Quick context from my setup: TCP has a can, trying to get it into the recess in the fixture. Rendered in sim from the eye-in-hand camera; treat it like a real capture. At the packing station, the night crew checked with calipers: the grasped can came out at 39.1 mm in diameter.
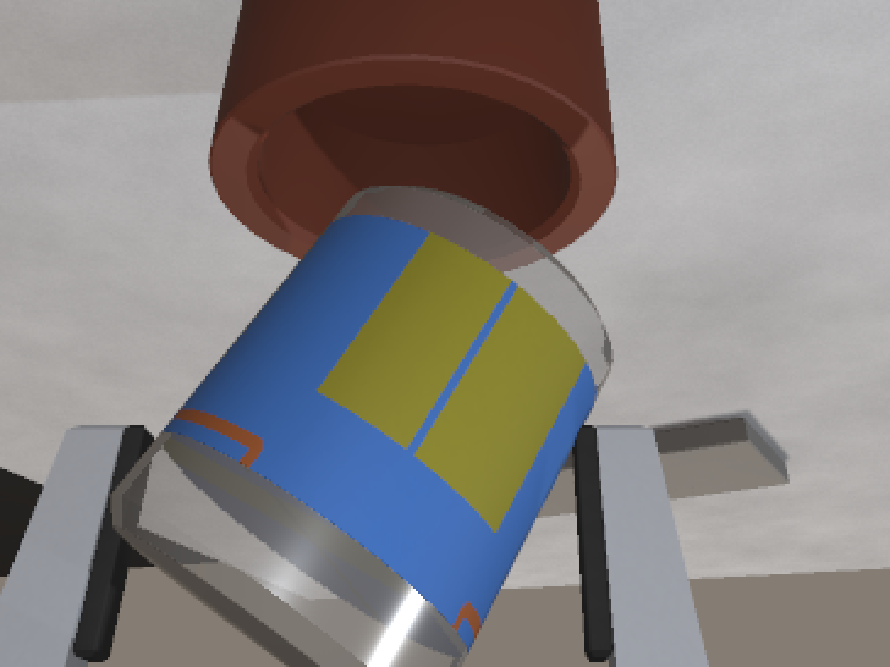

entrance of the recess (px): [414, 189]
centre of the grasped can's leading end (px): [478, 283]
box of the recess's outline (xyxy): [256, 91, 571, 263]
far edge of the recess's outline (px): [416, 264]
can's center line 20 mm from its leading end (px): [392, 415]
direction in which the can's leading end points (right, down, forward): [0.50, -0.66, 0.56]
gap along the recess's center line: 13.4 mm
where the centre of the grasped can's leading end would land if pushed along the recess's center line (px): [478, 194]
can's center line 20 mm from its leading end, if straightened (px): [478, 441]
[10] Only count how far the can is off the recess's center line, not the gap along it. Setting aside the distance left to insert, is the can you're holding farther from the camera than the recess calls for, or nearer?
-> Farther
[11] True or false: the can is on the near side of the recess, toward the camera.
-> False
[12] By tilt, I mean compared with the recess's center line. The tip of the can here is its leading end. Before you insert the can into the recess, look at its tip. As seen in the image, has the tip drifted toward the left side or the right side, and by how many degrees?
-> The right side, 30 degrees
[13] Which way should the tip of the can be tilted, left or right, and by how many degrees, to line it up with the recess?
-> Left, 30 degrees
